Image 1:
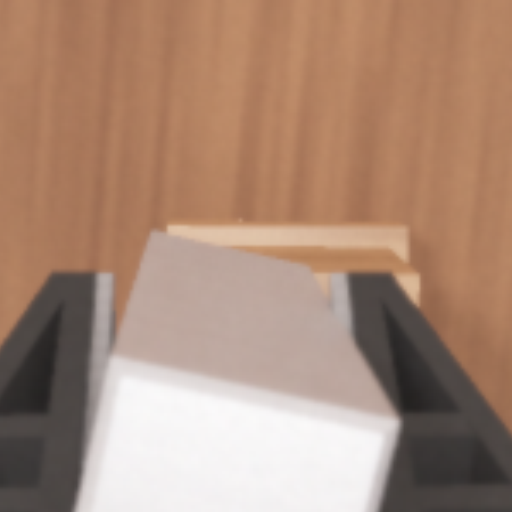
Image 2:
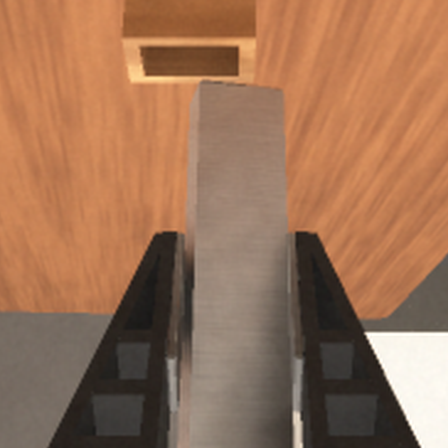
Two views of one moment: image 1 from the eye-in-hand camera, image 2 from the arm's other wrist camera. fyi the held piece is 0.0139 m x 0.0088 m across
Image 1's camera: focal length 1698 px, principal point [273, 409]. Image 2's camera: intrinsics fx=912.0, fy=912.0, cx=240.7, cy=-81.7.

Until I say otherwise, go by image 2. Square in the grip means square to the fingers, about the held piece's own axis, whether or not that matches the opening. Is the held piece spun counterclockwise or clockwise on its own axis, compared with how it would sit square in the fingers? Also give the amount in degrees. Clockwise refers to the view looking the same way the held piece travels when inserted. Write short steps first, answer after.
Across its tip, its midline runs from [199, 89] to [272, 96]
Square in the fingers, that would run from [198, 93] to [273, 93]
So it's rolled about 13° clockwise
=> 13 deg clockwise

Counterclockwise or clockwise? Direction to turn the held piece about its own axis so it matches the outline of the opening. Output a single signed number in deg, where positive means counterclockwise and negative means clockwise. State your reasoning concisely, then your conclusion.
Across its tip, its midline runs from [199, 89] to [272, 96]
Matched to the opening, that would run from [198, 93] to [273, 93]
So it's rolled about 13° clockwise
=> 13

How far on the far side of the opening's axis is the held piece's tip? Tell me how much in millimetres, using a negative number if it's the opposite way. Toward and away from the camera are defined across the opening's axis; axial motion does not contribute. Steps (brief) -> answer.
Tip at [236, 93], opening at [190, 61]
Gap along the axis ≈ 2.7 mm
Pushed straight in, it lands at [236, 78]
Its miss has a component of 16.4 px to the far side
Scale that way ≈ 2.75 px/mm
Offset = 16.4 / 2.75 = 6.0 mm
=> 6.0

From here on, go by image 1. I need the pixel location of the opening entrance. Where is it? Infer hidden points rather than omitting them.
[301, 361]

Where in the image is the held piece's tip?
[218, 296]

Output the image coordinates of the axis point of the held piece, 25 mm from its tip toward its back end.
[222, 339]

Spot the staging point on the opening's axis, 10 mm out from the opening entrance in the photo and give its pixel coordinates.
[308, 381]

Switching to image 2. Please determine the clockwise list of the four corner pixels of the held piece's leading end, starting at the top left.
[203, 79], [277, 87], [266, 105], [195, 98]

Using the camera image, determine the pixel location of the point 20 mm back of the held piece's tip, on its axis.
[235, 213]

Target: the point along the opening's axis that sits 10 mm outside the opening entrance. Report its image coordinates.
[188, 119]

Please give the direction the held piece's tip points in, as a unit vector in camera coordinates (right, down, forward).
[0.00, -0.81, 0.59]

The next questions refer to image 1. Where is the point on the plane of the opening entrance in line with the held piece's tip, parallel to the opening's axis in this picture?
[218, 292]
